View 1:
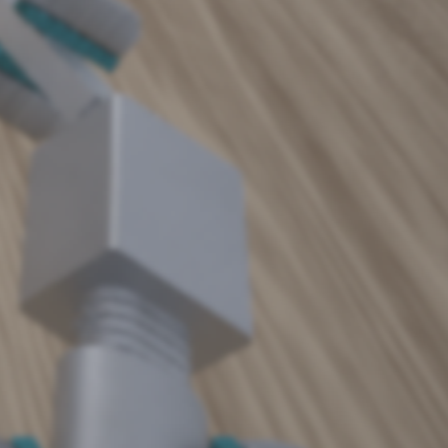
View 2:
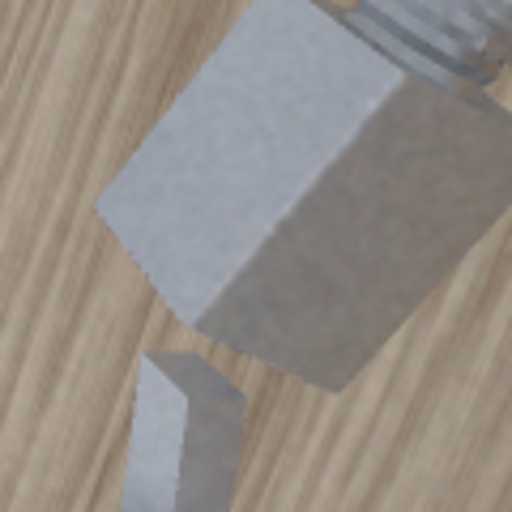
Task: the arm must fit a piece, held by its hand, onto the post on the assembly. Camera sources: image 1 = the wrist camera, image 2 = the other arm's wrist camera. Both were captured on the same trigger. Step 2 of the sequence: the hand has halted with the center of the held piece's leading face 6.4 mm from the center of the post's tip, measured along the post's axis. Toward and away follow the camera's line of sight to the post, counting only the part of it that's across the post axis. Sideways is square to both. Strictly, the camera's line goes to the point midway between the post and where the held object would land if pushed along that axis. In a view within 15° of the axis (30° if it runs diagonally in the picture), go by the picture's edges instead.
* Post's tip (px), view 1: [108, 124]
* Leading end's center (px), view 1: [133, 163]
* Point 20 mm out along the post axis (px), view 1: [185, 209]
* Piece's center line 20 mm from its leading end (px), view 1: [132, 289]
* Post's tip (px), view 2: [192, 374]
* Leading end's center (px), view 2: [208, 296]
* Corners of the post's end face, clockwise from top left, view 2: [141, 352], [197, 352], [247, 397], [188, 397]
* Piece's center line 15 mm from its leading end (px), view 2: [326, 156]
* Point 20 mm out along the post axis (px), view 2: [223, 149]
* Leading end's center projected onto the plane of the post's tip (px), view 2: [198, 366]
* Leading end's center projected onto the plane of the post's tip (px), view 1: [110, 137]
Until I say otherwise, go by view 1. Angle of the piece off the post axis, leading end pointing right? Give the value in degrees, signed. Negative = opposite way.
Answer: +27
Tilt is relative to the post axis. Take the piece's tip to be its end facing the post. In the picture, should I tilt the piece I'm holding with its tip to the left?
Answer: Yes
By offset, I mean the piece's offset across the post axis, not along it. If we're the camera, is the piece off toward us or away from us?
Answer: away from us
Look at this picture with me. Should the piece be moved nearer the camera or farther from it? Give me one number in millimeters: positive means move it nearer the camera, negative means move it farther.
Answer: +1.8 mm
